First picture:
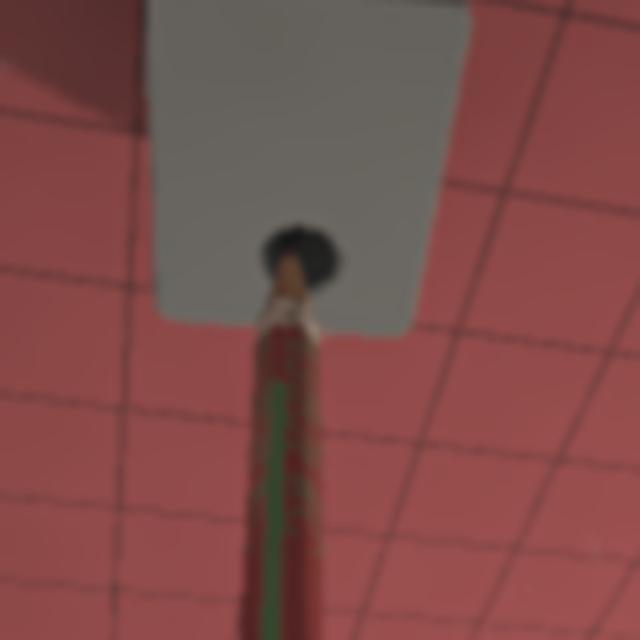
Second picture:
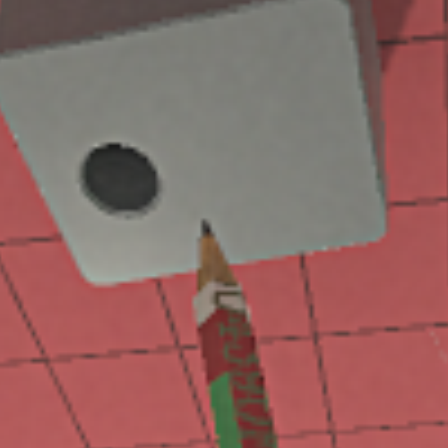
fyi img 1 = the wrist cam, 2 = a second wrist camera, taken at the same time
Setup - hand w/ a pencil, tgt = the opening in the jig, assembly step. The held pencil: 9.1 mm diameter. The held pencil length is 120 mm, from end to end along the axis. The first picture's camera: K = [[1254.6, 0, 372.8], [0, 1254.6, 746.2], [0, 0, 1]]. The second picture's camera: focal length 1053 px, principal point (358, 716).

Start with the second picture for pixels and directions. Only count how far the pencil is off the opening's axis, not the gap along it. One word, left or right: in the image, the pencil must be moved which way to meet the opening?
left

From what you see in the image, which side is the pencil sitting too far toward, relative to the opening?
The right

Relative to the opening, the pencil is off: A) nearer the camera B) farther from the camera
A

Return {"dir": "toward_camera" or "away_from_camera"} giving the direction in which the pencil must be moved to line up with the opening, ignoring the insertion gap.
{"dir": "away_from_camera"}

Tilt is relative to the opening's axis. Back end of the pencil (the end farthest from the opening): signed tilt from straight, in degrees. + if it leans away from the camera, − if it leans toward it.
-6°

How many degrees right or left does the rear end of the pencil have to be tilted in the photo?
9° left.

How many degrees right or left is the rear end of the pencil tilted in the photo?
9° right.
